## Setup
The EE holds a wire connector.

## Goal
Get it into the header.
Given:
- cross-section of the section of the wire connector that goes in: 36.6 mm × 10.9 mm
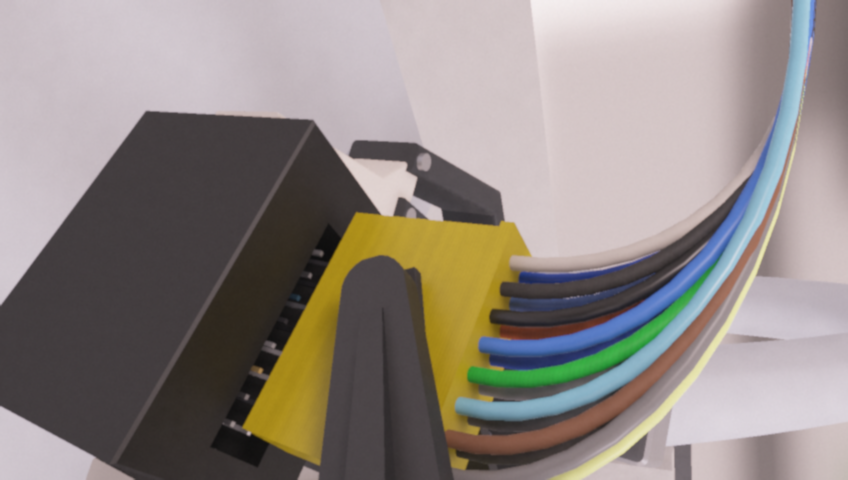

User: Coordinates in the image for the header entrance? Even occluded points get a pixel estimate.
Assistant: (294, 341)
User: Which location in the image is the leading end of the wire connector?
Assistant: (321, 327)
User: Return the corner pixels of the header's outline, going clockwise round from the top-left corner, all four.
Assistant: (328, 222), (359, 259), (257, 467), (209, 447)
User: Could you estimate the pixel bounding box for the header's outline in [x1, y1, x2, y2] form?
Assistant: [209, 222, 359, 467]
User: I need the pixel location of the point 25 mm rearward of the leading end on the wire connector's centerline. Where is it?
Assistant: (460, 360)
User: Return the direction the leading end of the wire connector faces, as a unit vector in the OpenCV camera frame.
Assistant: [-0.83, -0.10, 0.55]
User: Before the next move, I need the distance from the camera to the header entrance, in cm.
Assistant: 9.8 cm
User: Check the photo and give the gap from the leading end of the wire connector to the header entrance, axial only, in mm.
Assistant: 3.7 mm
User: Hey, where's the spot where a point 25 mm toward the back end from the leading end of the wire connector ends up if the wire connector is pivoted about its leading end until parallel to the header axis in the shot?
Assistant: (464, 366)
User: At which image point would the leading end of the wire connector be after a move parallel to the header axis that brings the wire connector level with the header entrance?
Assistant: (304, 322)
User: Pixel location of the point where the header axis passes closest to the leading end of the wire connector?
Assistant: (312, 346)
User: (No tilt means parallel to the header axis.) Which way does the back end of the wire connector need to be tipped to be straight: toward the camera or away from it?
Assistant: The back end needs to be tipped away from the camera.
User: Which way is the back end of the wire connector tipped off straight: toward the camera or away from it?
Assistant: The back end is tipped toward the camera.
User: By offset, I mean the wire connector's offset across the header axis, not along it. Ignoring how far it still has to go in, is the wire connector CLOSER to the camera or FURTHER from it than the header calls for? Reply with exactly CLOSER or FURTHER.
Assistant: FURTHER
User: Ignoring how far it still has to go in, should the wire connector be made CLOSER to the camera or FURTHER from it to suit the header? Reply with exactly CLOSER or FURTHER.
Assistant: CLOSER
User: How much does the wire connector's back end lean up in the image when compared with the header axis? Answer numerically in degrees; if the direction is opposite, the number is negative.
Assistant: 1
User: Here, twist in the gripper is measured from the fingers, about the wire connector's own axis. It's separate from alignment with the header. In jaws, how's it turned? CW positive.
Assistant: +4°
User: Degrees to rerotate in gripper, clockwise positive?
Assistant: -4°
